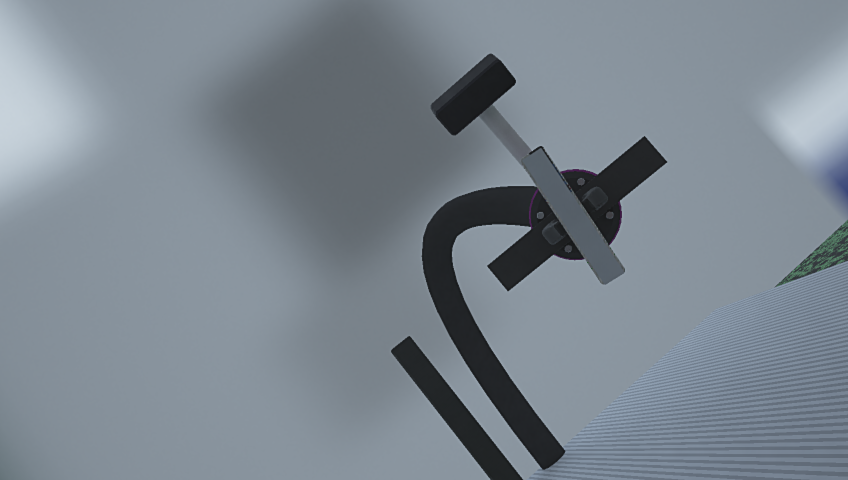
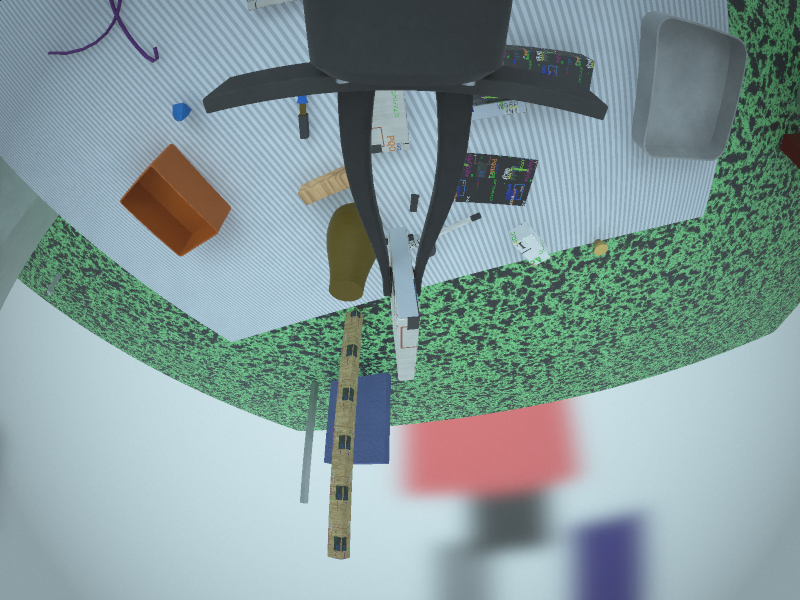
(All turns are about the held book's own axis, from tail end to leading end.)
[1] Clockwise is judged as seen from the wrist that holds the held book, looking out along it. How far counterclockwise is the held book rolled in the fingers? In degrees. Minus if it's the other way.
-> 7

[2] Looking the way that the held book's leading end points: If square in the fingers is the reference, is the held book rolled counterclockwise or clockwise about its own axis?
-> Counterclockwise
